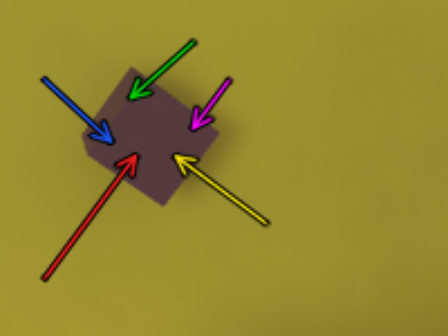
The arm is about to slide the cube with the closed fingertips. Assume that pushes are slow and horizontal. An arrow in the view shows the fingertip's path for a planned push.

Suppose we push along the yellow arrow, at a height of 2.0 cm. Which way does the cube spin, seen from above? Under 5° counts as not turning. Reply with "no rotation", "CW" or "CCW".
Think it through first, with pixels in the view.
The push goes from (266, 223) to (176, 156).
In the view, it goes mostly left.
The center of mass is at (147, 133).
The push's line passes through the center of mass.
Pushing left, through the center of mass, slides it with almost no turn.
Answer: no rotation
